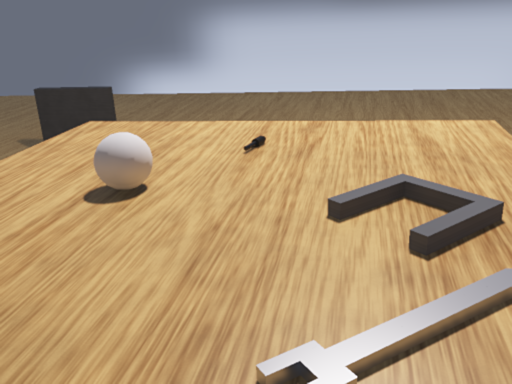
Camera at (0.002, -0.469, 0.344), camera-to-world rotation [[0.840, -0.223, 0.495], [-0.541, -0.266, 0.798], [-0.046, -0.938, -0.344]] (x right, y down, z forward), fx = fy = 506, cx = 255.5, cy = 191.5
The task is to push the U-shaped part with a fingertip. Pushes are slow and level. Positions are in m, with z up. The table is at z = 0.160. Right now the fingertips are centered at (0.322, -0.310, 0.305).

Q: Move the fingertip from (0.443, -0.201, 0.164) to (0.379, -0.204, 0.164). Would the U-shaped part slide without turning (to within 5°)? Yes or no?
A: No
